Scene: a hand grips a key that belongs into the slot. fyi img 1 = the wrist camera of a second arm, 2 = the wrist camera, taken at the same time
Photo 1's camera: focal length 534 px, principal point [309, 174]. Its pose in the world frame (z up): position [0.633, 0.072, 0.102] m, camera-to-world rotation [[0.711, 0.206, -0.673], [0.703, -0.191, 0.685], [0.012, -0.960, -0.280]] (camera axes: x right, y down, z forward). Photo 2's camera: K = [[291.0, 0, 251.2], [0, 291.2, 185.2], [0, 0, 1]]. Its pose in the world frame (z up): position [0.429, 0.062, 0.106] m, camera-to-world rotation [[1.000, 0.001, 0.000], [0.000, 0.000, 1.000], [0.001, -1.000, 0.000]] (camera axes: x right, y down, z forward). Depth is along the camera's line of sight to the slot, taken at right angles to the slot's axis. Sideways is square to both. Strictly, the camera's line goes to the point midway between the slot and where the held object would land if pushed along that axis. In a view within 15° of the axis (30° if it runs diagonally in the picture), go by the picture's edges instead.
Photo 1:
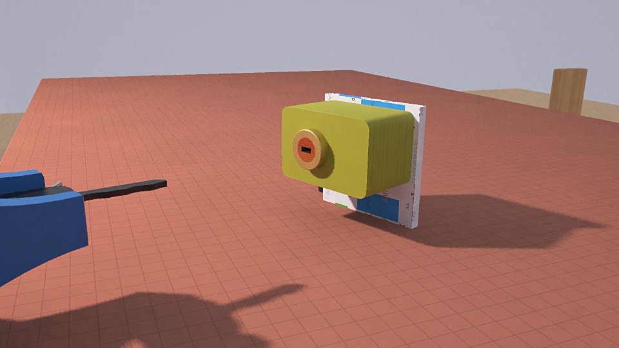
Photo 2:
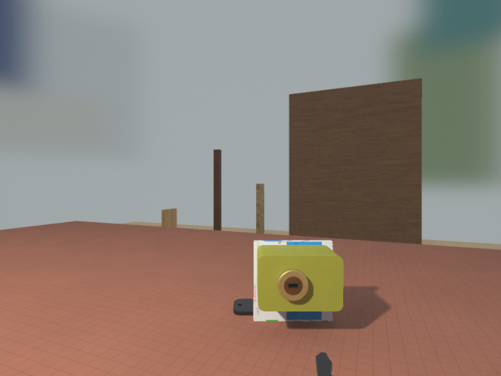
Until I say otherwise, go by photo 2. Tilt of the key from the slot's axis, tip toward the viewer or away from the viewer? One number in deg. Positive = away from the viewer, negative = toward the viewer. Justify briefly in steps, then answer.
Tip at [323, 355]
10 mm back along its center line: [326, 371]
If it were straight, that would be at [330, 372]
The difference has a component of 1.8 px toward the viewer
At about 2.88 px/mm, that's 1.8 / 2.88 = 0.6 mm
Its tail end leans asin(0.6 / 10) = 3° that way, so its tip points away from the viewer
Answer: +3
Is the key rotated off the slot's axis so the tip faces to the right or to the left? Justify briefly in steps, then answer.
Tip at [323, 355]
10 mm back along its center line: [326, 371]
If it were straight, that would be at [330, 372]
The difference has a component of 4.0 px to the left
At about 2.88 px/mm, that's 4.0 / 2.88 = 1.4 mm
Its tail end leans asin(1.4 / 10) = 8° that way, so its tip points to the right
Answer: Right
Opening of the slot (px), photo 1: [306, 149]
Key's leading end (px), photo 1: [166, 183]
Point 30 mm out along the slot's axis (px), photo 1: [258, 160]
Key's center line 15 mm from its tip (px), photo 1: [126, 189]
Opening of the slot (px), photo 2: [293, 285]
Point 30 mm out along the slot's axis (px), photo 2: [301, 304]
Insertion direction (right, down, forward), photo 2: [0.00, 0.00, 1.00]
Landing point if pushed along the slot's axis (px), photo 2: [294, 286]
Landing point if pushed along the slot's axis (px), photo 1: [307, 150]
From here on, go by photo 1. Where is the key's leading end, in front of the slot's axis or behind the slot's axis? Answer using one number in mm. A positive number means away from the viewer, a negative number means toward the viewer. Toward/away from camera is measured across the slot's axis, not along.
-0.5
